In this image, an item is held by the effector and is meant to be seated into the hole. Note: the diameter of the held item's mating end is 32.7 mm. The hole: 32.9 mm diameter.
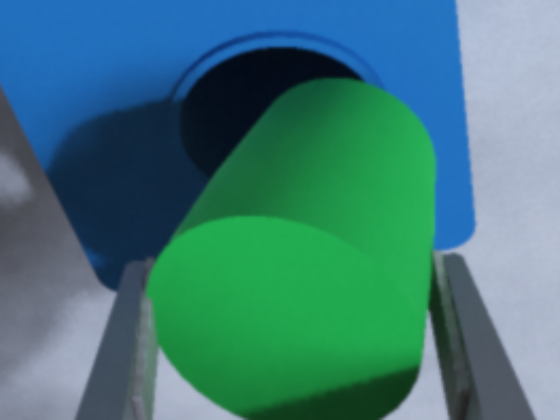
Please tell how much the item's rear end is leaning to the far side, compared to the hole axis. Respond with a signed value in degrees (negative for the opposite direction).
-11.2
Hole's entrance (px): [279, 127]
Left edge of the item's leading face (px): [257, 152]
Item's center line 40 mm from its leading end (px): [279, 331]
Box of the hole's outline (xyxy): [179, 46, 380, 198]
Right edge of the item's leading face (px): [435, 165]
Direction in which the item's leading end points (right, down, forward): [0.29, -0.49, 0.82]
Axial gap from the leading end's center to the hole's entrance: 0.0075 m
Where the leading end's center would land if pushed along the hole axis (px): [340, 127]
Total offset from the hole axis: 0.0100 m
